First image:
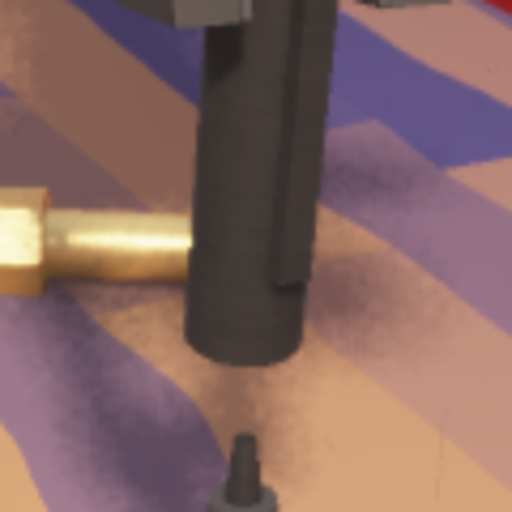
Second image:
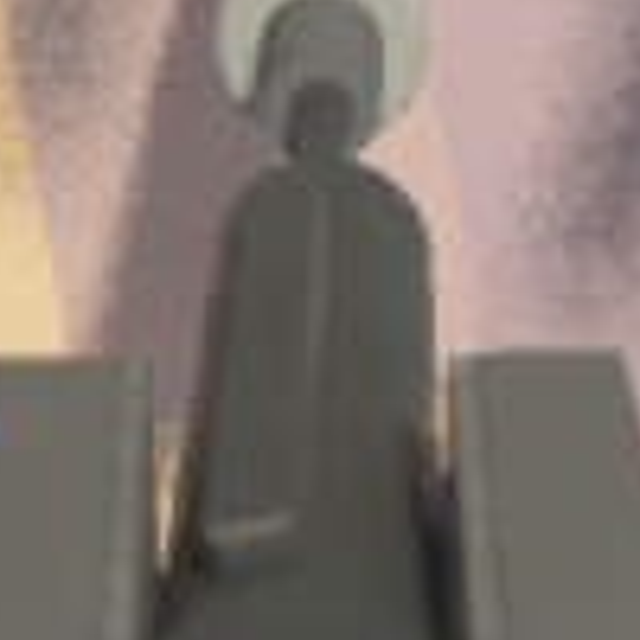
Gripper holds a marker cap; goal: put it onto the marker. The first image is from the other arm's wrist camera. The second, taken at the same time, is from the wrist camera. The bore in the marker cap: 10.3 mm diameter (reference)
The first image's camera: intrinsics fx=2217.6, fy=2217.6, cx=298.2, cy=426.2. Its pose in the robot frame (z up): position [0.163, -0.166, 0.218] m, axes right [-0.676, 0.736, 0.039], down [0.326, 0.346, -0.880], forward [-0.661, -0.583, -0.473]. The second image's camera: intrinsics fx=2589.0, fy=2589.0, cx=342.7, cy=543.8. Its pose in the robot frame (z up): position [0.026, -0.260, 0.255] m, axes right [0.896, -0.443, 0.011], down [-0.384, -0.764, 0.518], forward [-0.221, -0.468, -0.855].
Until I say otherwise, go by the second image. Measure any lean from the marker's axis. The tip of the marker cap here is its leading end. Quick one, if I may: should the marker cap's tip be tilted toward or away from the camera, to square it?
Toward

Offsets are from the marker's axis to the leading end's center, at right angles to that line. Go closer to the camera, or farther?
Closer.

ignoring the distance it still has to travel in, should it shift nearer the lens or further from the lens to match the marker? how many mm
nearer the lens, 2 mm

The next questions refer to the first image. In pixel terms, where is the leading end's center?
(242,338)

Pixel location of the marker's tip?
(245,438)

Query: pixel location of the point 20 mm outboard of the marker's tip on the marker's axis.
(250,281)

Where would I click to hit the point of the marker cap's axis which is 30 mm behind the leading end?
(263,95)

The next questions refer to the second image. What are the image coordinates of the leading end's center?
(323,258)

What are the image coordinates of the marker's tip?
(322,155)

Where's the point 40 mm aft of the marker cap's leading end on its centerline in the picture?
(306,551)

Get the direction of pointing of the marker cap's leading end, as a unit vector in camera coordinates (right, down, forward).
[0.01, -0.46, 0.89]

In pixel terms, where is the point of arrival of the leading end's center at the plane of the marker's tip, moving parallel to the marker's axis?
(322,182)

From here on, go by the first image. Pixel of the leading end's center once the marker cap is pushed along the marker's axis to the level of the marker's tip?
(239,431)

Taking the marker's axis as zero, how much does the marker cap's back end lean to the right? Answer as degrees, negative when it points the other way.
+3

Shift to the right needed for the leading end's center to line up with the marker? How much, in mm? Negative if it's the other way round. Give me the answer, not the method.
+1
